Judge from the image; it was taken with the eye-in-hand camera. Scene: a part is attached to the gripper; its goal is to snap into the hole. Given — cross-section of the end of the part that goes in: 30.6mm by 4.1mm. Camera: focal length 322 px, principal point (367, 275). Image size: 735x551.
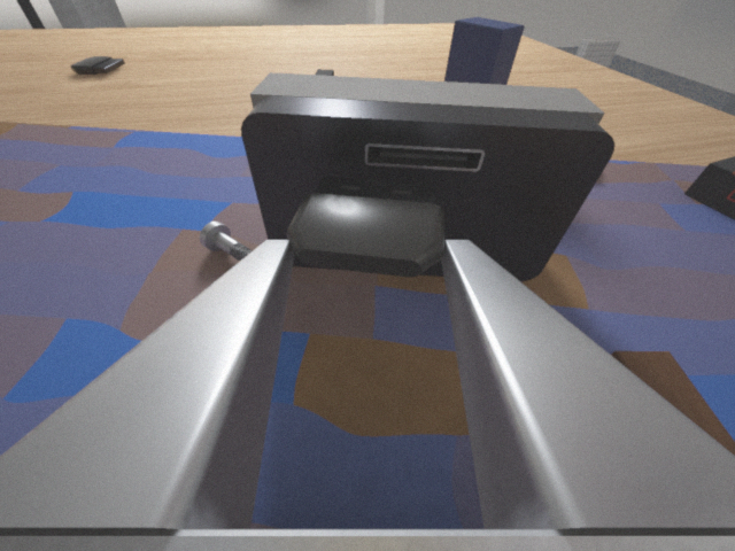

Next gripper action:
Swing the part's tail end 5 degrees to the right, pivoting on its leading end. Shift the part 13 mm to the right and 3 mm nearer to the camera. Then push it straight in.
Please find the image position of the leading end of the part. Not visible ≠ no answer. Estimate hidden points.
(378, 186)
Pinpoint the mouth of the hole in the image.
(423, 157)
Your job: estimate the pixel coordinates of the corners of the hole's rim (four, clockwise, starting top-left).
(368, 146), (482, 152), (477, 169), (367, 162)
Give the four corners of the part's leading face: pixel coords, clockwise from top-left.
(323, 175), (435, 184), (433, 198), (324, 188)
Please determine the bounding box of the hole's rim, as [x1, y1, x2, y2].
[367, 146, 482, 169]
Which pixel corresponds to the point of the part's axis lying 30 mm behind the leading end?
(359, 262)
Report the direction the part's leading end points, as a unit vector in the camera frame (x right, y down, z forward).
[0.16, -0.72, 0.68]
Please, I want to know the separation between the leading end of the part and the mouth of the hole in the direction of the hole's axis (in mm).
8 mm
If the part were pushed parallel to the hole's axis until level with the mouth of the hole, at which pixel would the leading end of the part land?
(379, 171)
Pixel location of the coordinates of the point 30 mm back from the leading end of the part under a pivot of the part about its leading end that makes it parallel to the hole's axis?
(372, 263)
